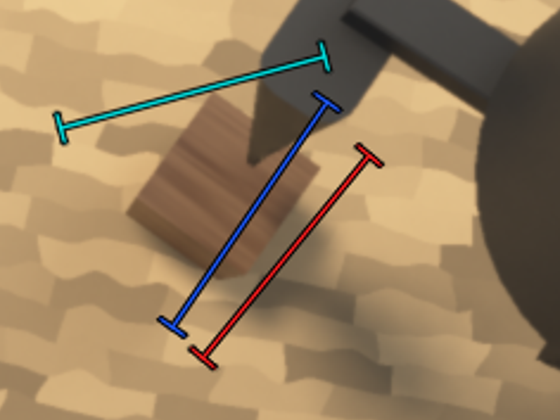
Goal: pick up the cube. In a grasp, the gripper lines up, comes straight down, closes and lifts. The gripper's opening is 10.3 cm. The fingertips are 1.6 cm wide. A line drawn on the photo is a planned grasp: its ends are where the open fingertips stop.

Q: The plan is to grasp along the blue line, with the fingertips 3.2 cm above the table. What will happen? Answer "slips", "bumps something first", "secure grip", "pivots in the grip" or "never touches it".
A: secure grip
